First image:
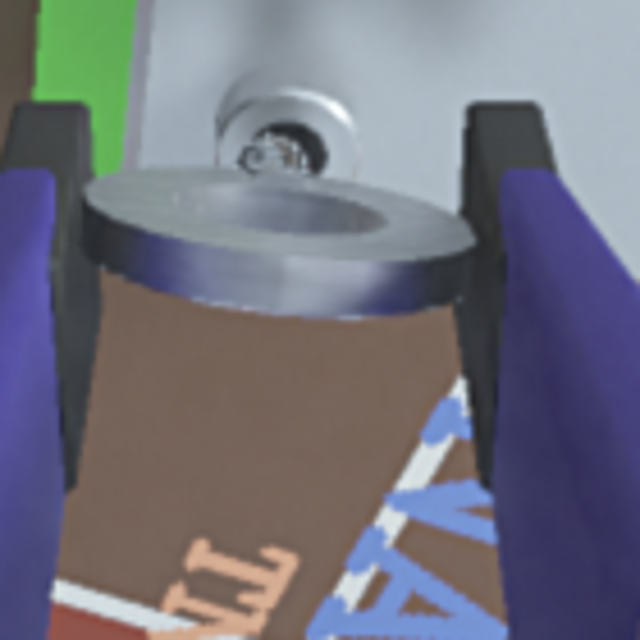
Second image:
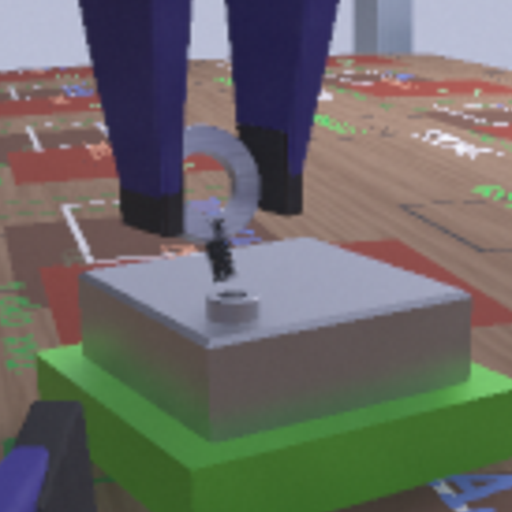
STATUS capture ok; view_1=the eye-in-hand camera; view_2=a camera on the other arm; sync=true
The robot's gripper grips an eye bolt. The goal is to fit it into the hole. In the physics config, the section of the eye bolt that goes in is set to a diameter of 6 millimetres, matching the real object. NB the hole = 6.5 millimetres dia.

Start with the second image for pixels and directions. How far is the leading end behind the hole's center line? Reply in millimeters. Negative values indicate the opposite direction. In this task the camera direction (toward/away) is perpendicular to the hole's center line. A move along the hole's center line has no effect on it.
0

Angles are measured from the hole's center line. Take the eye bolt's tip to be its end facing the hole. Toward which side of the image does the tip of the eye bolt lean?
Right

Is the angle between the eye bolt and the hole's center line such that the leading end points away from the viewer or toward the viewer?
toward

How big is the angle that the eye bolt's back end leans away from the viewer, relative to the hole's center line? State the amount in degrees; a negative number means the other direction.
18

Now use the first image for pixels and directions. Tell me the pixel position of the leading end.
(271, 172)

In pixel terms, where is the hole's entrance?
(287, 156)

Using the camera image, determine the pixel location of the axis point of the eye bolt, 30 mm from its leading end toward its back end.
(280, 267)

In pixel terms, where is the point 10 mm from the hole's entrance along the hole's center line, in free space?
(288, 225)

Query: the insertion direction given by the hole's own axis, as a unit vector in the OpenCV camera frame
[0.00, -0.44, 0.90]

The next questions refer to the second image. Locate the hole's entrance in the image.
(232, 295)

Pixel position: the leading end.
(225, 280)

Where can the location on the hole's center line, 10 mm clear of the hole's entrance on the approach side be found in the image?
(231, 250)

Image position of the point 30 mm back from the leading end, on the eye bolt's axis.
(196, 146)

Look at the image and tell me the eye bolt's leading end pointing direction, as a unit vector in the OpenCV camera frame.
[0.22, 0.98, 0.01]

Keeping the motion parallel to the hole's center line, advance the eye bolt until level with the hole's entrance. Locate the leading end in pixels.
(226, 295)

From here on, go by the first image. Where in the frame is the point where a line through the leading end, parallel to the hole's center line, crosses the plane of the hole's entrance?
(271, 150)

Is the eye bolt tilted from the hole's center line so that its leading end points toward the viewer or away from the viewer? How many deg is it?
away, 21°

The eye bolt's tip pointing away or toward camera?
away
